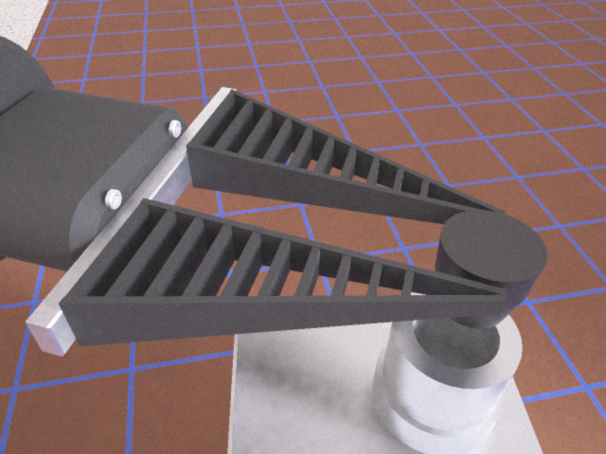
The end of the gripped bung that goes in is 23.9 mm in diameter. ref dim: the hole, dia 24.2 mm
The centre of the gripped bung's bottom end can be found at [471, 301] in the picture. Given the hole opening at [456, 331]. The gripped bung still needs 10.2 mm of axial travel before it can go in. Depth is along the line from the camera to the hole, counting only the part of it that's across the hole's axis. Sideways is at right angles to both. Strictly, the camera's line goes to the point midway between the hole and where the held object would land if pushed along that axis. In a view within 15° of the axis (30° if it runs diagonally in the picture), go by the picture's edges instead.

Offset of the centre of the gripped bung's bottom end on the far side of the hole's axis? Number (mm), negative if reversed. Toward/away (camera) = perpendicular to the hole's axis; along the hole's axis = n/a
3.5
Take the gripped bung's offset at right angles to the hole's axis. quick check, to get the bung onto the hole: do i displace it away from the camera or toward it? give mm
toward the camera, 3.5 mm
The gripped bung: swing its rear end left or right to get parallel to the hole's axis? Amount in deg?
0°
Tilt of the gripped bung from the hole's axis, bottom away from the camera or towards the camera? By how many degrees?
0°
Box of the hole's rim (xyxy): [413, 298, 500, 368]
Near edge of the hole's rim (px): [444, 364]
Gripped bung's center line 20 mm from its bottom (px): [490, 249]
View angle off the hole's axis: 39°
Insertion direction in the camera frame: [-0.01, 0.74, 0.68]
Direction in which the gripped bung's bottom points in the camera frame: [-0.01, 0.74, 0.67]
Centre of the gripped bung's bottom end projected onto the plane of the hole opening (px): [463, 324]
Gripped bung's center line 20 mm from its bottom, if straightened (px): [490, 250]
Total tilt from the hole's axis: 1°
